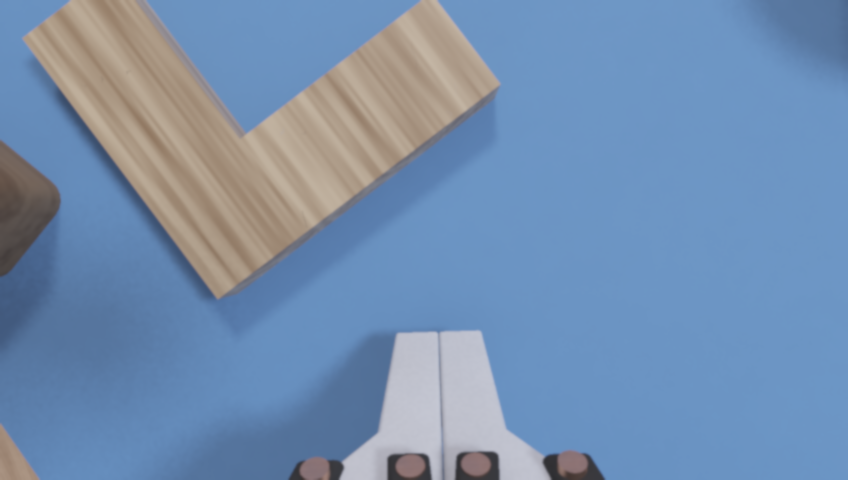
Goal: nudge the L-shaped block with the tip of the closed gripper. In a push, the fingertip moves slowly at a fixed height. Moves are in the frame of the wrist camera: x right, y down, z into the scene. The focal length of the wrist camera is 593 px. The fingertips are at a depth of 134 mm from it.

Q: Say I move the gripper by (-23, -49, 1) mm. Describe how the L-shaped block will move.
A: It slides, and turns counterclockwise by about 15° (seen from above).

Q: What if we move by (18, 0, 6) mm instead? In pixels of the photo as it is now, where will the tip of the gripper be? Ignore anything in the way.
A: (516, 361)
